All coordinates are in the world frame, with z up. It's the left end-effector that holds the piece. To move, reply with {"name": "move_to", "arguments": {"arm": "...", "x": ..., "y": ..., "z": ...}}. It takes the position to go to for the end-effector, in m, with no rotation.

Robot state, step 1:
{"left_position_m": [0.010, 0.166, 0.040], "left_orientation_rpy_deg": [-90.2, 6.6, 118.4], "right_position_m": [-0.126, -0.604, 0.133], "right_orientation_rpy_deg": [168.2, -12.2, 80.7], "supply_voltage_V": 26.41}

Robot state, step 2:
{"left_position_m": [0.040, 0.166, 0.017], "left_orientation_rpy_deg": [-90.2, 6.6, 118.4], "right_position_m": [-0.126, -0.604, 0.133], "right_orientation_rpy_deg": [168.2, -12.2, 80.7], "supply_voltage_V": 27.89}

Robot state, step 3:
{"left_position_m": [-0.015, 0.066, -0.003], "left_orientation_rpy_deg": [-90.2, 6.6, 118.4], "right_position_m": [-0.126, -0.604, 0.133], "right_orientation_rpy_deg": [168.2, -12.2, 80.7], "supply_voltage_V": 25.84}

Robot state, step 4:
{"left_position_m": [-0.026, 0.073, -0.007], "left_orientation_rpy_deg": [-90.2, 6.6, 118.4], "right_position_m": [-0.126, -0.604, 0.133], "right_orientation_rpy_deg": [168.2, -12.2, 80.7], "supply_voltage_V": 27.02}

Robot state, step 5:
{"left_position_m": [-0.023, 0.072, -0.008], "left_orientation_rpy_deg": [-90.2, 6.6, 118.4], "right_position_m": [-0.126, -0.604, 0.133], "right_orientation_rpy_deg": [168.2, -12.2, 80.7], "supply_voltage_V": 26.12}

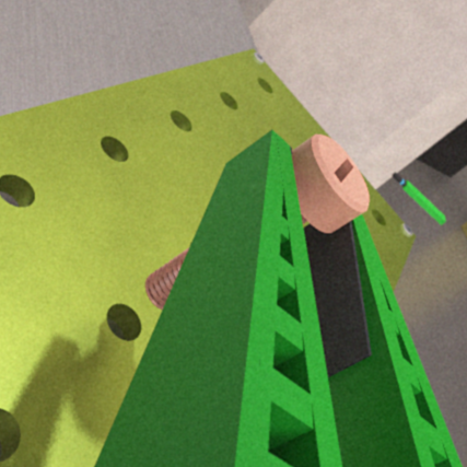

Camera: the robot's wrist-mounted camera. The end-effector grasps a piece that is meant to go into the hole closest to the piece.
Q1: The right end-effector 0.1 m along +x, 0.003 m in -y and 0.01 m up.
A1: {"name": "move_to", "arguments": {"arm": "right", "x": -0.026, "y": -0.607, "z": 0.143}}

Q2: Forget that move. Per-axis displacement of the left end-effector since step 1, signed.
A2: [-0.033, -0.094, -0.048]

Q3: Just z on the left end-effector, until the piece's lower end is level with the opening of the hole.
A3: {"name": "move_to", "arguments": {"arm": "left", "x": -0.023, "y": 0.072, "z": -0.020}}

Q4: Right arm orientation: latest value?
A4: [168.2, -12.2, 80.7]
